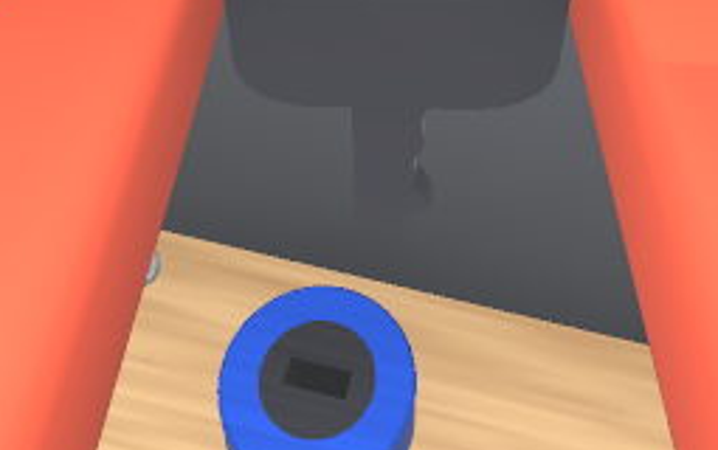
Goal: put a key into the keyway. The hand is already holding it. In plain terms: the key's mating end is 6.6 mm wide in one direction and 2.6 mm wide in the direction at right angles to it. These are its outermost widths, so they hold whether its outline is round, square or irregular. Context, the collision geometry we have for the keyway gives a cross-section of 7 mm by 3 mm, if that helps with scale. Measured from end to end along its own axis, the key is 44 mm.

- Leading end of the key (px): (392, 220)
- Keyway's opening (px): (317, 378)
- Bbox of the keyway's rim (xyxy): [281, 356, 352, 400]
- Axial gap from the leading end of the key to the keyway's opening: 31.5 mm
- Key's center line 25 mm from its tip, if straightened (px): (394, 37)
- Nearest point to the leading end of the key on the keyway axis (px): (304, 215)
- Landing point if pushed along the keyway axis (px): (390, 382)
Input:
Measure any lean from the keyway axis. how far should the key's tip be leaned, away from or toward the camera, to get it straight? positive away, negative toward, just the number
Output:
-2.3°
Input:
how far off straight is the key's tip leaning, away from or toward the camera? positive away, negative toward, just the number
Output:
+2.3°
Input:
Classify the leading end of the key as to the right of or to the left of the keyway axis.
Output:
Right
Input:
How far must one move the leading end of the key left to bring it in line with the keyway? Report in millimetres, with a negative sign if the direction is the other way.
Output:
7.8
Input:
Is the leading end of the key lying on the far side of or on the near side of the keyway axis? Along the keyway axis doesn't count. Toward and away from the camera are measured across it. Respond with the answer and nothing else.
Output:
Near side
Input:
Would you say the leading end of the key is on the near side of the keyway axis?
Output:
Yes
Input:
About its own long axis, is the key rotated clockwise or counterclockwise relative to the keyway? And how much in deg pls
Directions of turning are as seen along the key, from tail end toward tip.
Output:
Counterclockwise, 13.4 degrees
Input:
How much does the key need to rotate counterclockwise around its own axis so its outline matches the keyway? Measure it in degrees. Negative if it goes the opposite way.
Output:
-13.4
